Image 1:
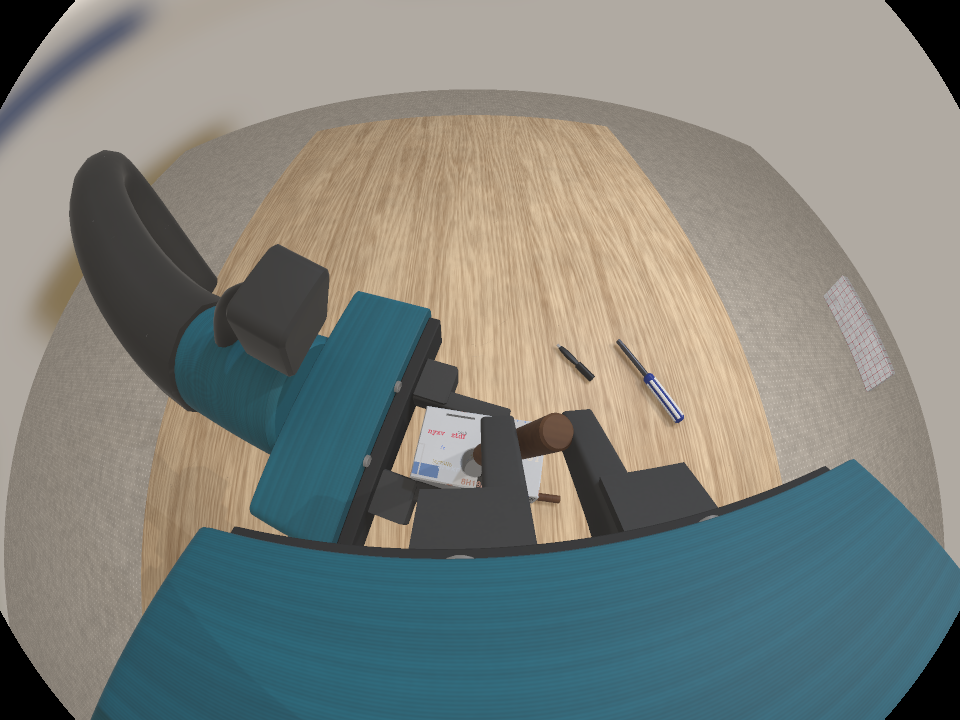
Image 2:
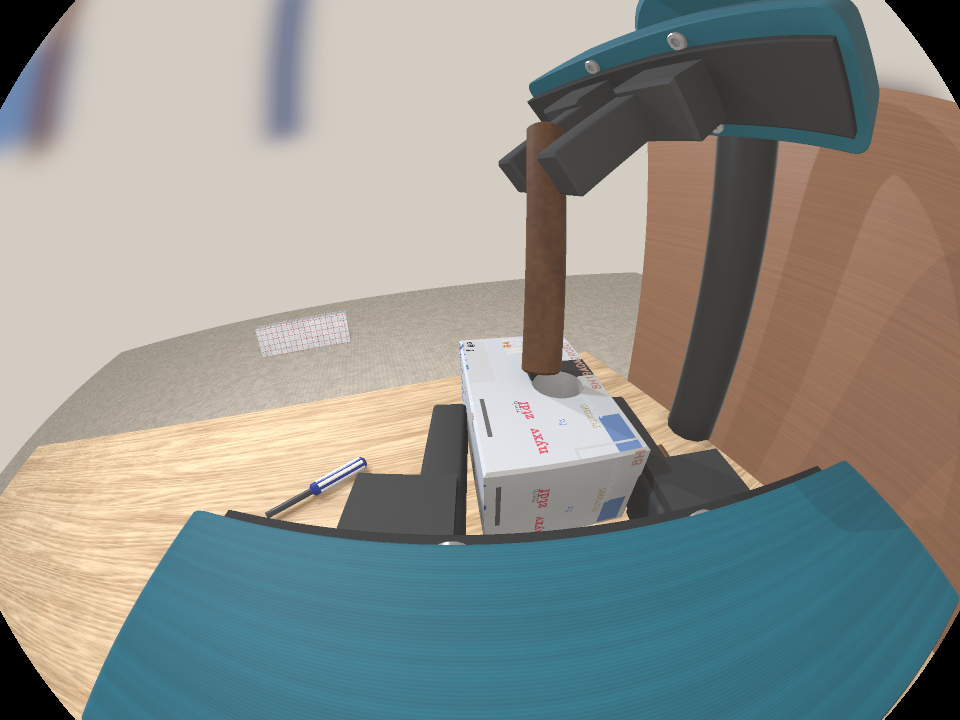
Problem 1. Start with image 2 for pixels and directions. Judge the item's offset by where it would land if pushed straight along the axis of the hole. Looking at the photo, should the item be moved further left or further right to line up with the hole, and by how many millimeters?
Further right, 4.0 mm

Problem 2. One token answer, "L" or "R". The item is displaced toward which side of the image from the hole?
L

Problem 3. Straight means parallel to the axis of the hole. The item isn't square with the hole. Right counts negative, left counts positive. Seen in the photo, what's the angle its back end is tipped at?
2°

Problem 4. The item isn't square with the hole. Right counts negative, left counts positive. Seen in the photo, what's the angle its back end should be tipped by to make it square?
-2°

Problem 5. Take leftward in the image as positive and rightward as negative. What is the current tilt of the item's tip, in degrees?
-2°

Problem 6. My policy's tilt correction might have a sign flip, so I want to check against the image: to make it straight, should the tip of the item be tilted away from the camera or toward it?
The tip should be tilted away from the camera.

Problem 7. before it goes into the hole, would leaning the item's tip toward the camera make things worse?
yes

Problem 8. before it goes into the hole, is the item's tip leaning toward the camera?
yes

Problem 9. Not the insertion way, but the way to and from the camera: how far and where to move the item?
1.5 mm closer to the camera

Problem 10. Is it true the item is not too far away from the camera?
No
